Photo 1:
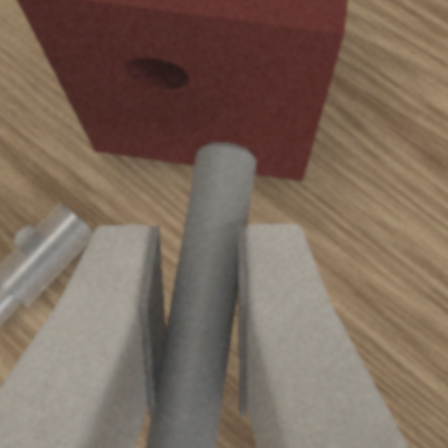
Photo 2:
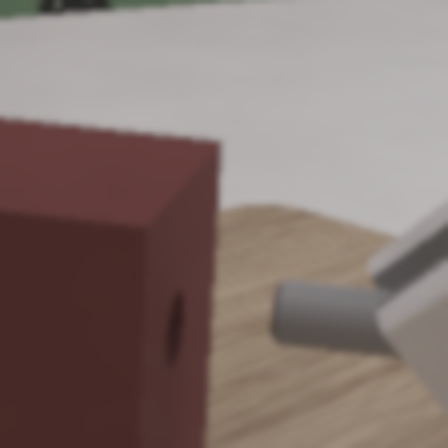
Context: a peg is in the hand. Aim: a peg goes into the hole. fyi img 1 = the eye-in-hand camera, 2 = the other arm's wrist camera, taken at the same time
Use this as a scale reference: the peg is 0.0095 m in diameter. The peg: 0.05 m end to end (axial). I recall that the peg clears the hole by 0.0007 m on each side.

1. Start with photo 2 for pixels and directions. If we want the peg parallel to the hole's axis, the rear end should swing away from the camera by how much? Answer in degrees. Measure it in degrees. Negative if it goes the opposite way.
0

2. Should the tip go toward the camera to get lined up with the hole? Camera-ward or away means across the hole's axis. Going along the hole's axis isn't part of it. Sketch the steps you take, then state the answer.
Photo 2: tip at x=274, y=311, hole at x=175, y=330
Photo 1: tip at x=227, y=151, hole at x=157, y=74
Let g be the gap along the axis, d the offset away from photo 2's camera, and s the offset downward in photo 2
s ≈ -4.4 mm
In photo 2 it looks 13.8 mm out along the axis: 0.98 g + 0.19 d = 13.8
In photo 1 it looks 13.4 mm across the axis (right is positive): 0.99 d - 0.17 s = 13.4
Solving: g = 11.6 mm, d = 12.8 mm
=> yes

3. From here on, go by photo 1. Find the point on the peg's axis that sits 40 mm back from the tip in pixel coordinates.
x=185, y=419

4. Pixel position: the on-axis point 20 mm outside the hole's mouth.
x=132, y=188

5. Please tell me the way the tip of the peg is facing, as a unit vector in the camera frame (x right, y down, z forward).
[0.14, -0.92, 0.36]

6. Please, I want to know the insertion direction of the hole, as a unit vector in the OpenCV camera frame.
[0.15, -0.92, 0.36]

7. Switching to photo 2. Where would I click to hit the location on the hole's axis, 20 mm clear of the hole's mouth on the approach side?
x=321, y=348

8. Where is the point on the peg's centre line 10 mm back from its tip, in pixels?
x=344, y=319

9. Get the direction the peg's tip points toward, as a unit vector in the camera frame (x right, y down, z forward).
[-0.99, -0.12, 0.11]

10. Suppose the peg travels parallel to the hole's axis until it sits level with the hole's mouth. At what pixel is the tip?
x=195, y=301

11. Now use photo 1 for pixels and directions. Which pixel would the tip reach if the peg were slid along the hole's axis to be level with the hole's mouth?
x=238, y=86
